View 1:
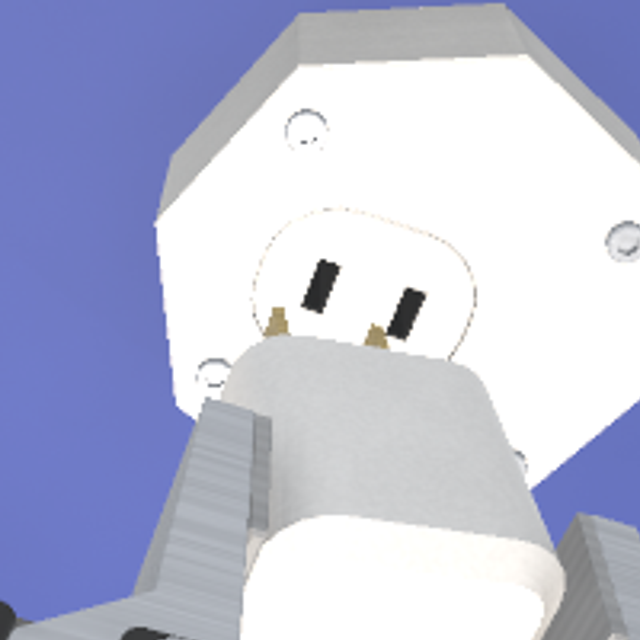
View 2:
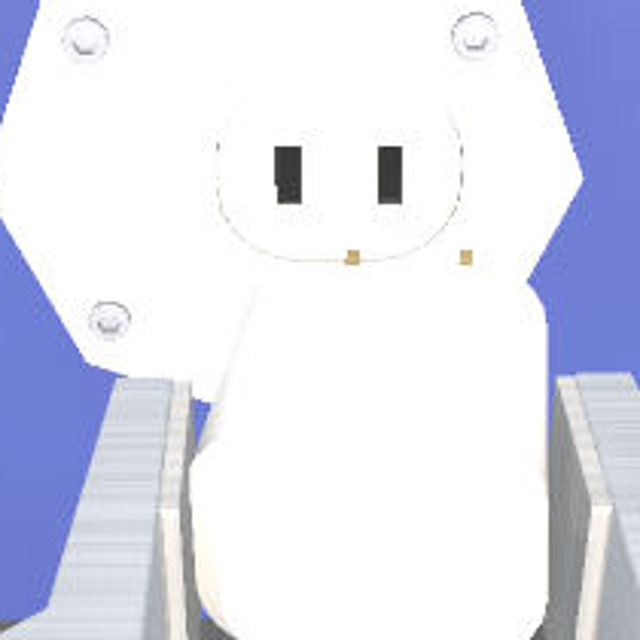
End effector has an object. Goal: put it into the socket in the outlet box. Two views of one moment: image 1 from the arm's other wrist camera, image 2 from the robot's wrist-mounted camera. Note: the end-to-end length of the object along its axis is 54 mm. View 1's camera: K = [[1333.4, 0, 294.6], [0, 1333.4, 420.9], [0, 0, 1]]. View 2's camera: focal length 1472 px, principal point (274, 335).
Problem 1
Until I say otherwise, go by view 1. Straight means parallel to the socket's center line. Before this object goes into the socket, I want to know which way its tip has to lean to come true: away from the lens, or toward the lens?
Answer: Away from the lens

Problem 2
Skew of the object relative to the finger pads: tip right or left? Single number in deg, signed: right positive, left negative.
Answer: -8.4

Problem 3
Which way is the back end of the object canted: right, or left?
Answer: It's canted right.

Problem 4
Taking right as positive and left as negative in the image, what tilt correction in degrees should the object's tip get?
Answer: 7.1°

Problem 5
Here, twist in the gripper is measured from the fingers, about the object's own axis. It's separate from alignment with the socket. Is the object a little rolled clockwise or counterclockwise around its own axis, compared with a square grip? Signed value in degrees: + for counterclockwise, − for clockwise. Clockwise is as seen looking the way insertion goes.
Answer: 3.8

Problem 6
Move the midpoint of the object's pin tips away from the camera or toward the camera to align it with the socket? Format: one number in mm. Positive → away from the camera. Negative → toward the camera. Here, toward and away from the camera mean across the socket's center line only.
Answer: 5.6

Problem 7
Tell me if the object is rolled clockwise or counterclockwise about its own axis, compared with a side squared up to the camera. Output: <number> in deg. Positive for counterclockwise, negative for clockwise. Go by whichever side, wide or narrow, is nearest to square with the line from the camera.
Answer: -28.6
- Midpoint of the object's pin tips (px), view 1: (320, 335)
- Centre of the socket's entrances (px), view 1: (363, 300)
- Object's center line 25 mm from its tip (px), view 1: (351, 456)
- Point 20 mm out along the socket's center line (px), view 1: (369, 371)
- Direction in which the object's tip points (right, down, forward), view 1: [-0.12, -0.58, 0.80]
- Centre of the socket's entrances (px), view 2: (339, 175)
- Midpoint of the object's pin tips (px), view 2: (410, 272)
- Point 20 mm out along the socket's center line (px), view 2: (344, 251)
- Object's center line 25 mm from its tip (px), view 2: (391, 388)
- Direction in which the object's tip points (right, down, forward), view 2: [0.15, -0.50, 0.85]
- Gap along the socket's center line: 20.0 mm
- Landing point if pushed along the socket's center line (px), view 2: (399, 194)
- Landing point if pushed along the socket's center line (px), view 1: (319, 266)

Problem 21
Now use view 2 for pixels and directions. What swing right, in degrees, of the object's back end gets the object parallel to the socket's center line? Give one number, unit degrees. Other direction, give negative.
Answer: 8.2

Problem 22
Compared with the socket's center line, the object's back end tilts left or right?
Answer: Left

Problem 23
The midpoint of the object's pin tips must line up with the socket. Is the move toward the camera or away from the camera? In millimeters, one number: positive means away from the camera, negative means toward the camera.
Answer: -3.6
